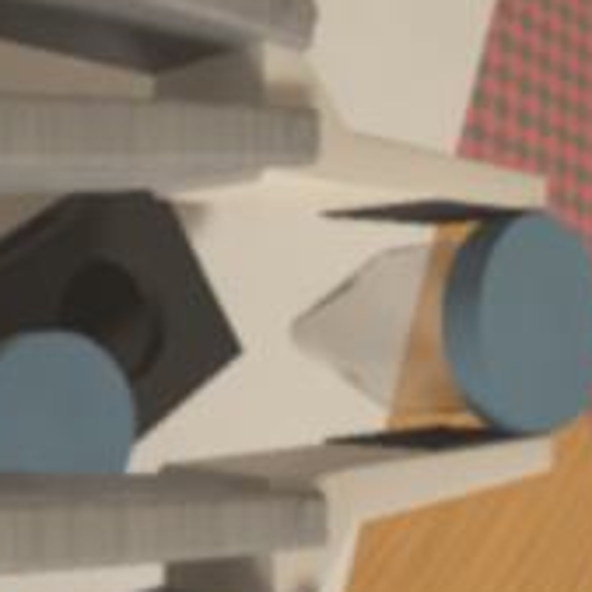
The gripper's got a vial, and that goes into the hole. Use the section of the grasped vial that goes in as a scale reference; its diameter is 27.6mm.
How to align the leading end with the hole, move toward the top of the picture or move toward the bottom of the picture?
Up
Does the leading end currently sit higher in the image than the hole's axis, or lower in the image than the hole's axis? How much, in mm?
Lower, 5 mm
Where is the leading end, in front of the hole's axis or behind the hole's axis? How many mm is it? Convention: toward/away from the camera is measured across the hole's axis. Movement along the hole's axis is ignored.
Behind, 5 mm
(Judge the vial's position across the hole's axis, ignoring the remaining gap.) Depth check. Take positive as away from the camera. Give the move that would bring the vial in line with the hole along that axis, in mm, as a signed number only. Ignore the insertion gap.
-5
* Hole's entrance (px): (114, 321)
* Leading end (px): (303, 334)
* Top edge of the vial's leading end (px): (302, 315)
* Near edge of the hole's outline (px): (58, 324)
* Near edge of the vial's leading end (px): (289, 335)
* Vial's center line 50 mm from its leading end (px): (529, 323)
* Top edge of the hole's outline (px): (110, 255)
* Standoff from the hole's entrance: 54 mm
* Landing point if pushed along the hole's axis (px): (136, 343)
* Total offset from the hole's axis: 7 mm
